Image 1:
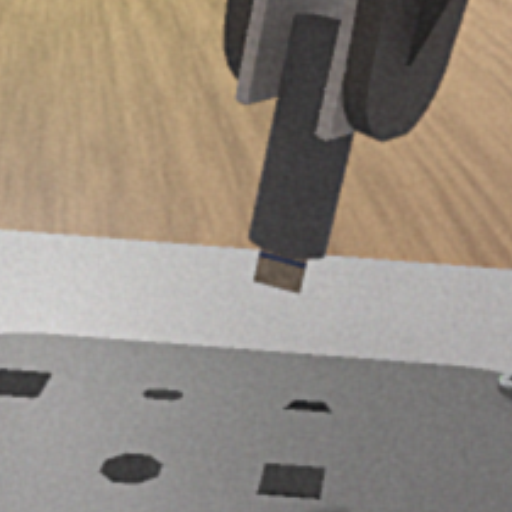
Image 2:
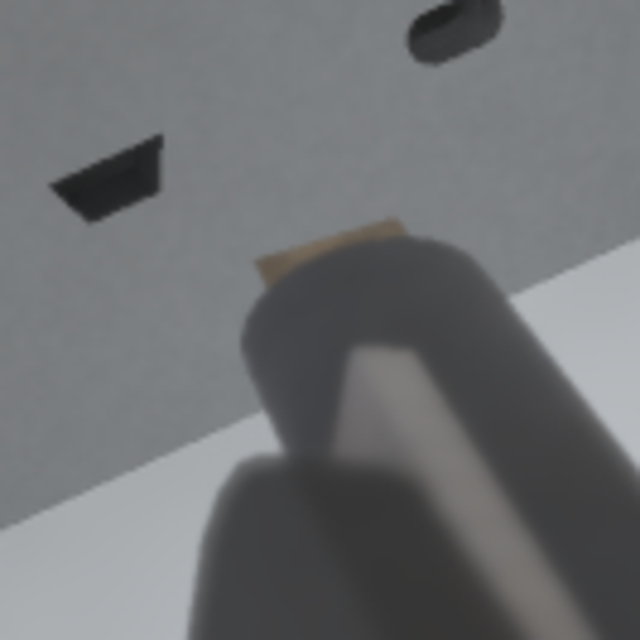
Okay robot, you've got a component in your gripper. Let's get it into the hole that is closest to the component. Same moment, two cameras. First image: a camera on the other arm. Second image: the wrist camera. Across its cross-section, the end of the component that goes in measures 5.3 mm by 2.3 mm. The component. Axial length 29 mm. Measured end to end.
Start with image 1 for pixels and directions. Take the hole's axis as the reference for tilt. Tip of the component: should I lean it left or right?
Right.

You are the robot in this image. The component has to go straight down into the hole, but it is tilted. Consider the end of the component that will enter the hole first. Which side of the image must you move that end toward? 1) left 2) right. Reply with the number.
2

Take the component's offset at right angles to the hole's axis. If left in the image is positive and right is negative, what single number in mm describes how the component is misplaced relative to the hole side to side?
+4 mm
